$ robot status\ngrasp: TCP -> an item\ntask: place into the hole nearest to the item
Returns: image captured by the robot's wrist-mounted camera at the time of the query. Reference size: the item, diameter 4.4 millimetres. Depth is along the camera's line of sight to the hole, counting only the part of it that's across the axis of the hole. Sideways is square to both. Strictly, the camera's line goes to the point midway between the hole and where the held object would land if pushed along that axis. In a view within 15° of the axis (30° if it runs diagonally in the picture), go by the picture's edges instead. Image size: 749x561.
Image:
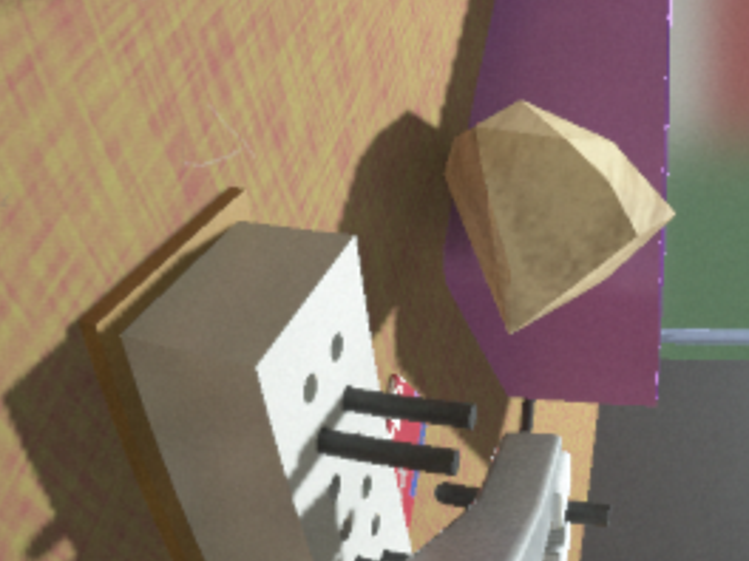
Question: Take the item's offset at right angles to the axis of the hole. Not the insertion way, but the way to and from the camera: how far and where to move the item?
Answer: 2.6 mm closer to the camera

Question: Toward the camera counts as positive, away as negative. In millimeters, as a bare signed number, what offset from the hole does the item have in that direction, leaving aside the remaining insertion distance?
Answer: -2.6

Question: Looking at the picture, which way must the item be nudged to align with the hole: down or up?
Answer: Down

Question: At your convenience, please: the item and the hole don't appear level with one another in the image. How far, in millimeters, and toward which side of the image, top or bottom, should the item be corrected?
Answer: Toward the bottom, 1.4 mm

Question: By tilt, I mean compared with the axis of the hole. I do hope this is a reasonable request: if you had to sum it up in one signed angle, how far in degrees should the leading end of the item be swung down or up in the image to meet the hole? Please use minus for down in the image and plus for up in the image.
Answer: -2°
